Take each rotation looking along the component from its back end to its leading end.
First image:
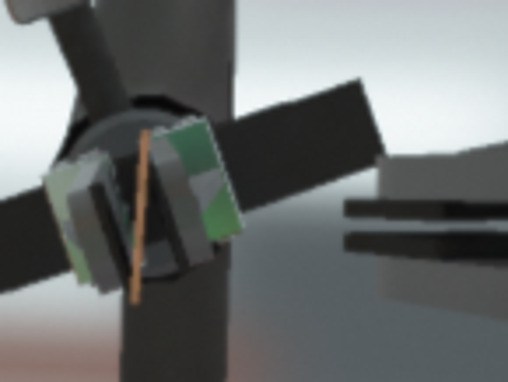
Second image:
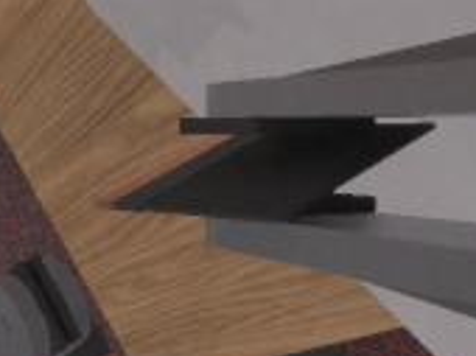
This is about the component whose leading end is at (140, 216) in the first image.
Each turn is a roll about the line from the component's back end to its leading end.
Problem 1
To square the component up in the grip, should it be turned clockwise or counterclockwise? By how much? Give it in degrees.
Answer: 23° clockwise

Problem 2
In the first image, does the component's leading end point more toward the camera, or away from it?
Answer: Toward

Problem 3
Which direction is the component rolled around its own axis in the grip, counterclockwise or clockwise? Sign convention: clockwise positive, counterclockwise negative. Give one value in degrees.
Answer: -23
